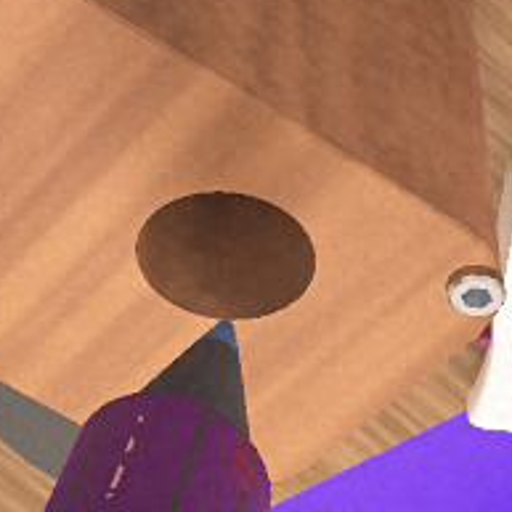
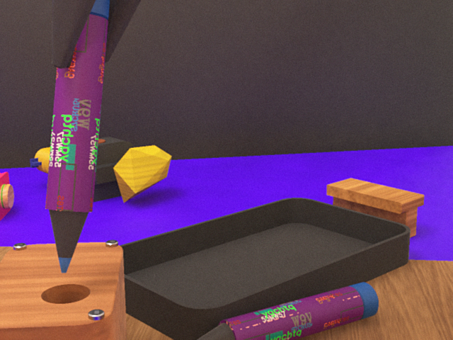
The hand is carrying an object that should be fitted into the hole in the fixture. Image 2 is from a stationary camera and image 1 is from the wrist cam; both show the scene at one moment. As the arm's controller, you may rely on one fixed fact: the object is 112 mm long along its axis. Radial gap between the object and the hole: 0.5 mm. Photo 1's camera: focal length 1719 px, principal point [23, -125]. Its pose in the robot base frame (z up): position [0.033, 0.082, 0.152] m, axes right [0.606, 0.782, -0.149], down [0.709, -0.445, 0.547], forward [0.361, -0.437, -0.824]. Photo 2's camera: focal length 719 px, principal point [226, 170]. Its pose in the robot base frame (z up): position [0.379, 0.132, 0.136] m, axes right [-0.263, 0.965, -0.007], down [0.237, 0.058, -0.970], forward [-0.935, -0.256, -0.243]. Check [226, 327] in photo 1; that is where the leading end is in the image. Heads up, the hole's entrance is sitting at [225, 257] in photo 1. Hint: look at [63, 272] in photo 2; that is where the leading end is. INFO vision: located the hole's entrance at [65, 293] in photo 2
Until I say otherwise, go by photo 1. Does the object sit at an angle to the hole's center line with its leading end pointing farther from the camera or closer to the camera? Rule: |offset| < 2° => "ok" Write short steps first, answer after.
If it were straight, the object would be seen about 48° from end-on
It's seen about 35° from end-on
Its rear end leans 48 - 35 = 13° closer to the camera, so its leading end points farther from the camera
Answer: farther
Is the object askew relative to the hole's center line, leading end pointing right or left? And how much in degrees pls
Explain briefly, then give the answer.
Leading end at [226, 327]
20 mm back along its center line: [182, 447]
If it were straight, that would be at [215, 491]
The difference has a component of 35.6 px left
At about 10.89 px/mm, that's 35.6 / 10.89 = 3.3 mm
Its rear end leans asin(3.3 / 20) = 9° that way, so its leading end points right
Answer: 9° right
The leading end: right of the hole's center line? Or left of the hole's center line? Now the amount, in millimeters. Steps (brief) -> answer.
Leading end at [226, 327], hole at [225, 257]
Gap along the axis ≈ 9.1 mm
Pushed straight in, it lands at [230, 262]
Its miss has a component of 5.9 px right
Scale that way ≈ 9.44 px/mm
Offset = 5.9 / 9.44 = 0.6 mm
Answer: 0.6 mm right
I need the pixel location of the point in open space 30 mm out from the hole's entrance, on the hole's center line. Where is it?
[207, 494]
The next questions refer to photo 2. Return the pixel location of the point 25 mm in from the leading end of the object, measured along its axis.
[69, 209]
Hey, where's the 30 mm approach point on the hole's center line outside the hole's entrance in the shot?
[61, 221]
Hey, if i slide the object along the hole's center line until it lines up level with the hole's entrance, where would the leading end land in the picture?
[65, 294]
